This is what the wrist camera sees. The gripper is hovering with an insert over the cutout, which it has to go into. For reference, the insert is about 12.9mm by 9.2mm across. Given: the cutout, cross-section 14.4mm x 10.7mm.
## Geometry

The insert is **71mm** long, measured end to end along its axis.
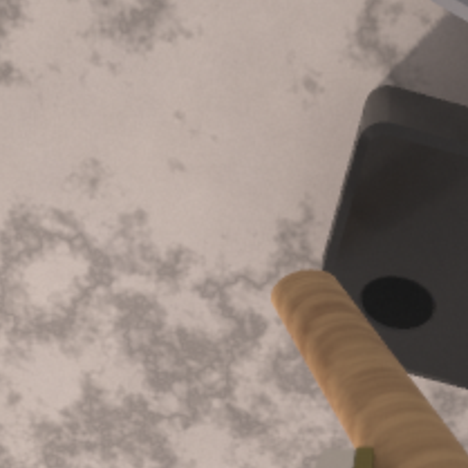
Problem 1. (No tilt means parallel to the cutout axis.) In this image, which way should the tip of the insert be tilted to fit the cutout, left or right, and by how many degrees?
Right, 20 degrees
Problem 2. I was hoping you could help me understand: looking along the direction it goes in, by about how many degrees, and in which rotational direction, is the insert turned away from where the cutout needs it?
15° counterclockwise
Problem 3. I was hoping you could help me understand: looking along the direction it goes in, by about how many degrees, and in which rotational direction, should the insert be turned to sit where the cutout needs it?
15° clockwise
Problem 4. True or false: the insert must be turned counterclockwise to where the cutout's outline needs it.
False
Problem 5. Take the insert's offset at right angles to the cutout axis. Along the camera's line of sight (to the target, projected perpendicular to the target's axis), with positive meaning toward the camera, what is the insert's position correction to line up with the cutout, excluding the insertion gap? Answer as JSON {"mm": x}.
{"mm": -6}
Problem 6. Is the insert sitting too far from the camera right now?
No
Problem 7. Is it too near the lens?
Yes
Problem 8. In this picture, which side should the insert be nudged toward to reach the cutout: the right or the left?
It should be nudged toward the right.
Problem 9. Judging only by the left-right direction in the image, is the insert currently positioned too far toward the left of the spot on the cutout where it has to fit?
Yes
